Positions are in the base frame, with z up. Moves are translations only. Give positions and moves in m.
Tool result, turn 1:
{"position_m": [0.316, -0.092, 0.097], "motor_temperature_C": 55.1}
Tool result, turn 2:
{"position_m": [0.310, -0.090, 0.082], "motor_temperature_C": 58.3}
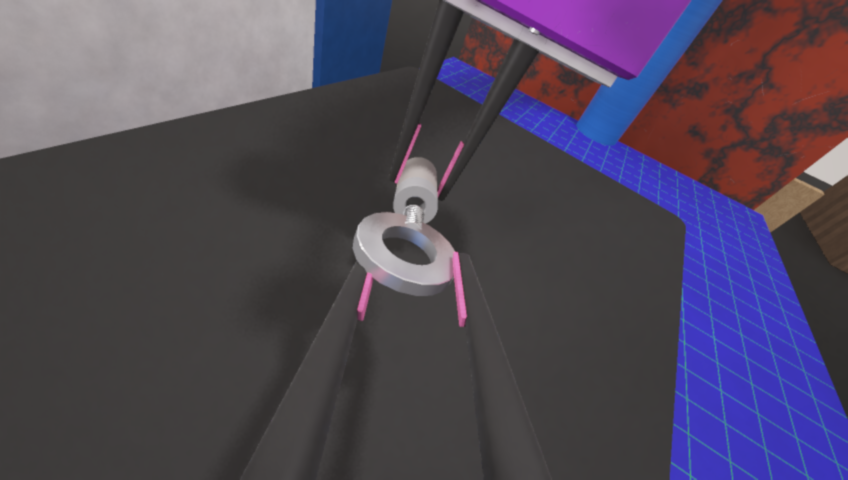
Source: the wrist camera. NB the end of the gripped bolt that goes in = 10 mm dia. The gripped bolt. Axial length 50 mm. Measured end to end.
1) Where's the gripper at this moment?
[0.310, -0.090, 0.082]
